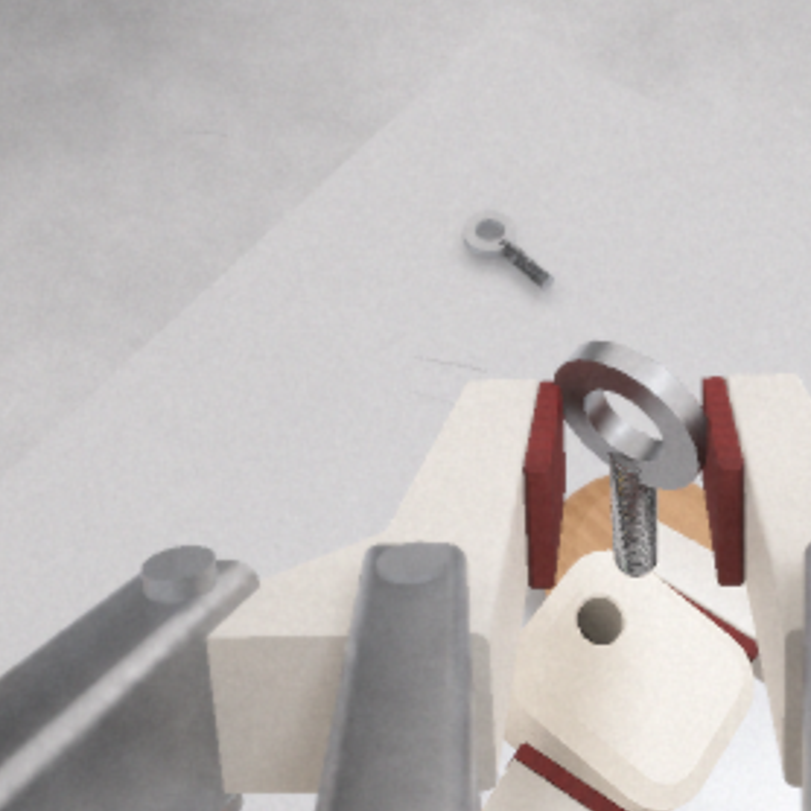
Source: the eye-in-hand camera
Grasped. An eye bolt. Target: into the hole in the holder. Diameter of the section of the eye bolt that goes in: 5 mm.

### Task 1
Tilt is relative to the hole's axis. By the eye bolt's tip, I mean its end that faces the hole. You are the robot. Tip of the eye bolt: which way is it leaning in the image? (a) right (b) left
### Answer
a
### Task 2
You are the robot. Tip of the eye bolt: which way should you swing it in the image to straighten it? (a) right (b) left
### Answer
b
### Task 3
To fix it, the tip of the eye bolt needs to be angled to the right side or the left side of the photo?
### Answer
It needs to be angled to the left side.
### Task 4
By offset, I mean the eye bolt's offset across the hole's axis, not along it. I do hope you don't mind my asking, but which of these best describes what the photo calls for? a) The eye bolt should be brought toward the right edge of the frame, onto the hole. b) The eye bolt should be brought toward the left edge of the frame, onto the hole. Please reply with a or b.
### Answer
a
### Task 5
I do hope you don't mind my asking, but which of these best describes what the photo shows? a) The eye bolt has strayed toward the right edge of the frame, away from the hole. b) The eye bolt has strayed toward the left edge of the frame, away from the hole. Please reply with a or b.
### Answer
b
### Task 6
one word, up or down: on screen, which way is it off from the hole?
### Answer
up
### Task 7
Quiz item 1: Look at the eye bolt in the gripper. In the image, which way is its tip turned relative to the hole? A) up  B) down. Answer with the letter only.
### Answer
B
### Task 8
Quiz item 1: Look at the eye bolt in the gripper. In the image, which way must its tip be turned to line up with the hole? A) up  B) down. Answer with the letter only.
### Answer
A
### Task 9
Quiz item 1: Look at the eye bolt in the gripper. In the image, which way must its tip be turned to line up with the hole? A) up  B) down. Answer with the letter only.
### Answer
A
